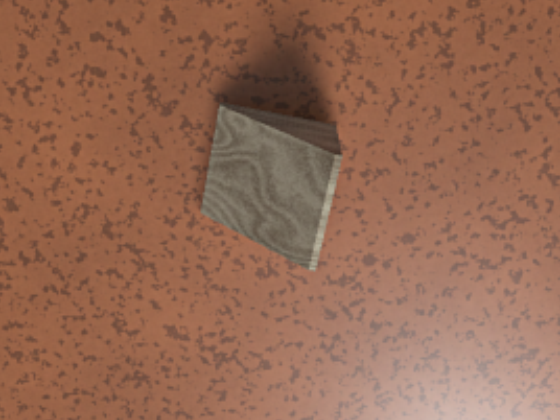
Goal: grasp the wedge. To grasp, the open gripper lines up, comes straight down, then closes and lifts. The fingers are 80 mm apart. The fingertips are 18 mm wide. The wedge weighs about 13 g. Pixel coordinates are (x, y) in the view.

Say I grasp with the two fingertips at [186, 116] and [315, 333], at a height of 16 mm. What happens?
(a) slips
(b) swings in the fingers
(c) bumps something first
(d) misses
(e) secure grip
a
